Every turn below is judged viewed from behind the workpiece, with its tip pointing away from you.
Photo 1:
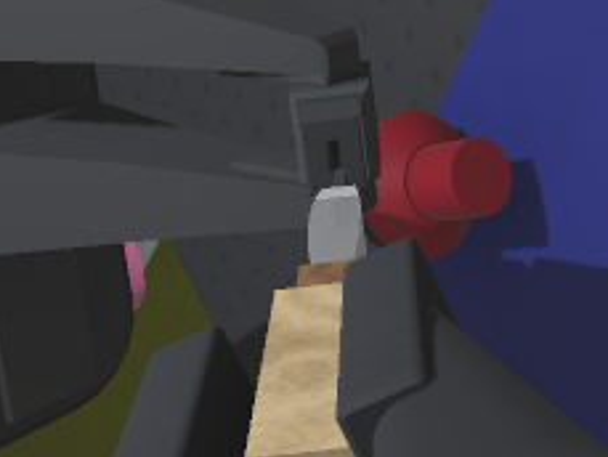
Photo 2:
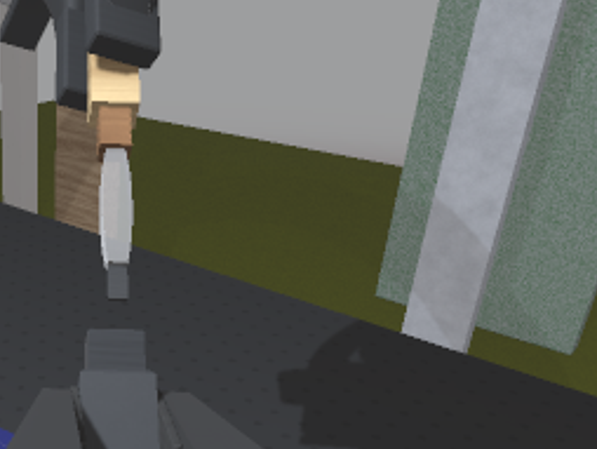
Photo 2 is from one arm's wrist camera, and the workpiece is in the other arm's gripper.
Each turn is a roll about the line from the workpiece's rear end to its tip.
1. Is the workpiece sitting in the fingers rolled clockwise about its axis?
Yes
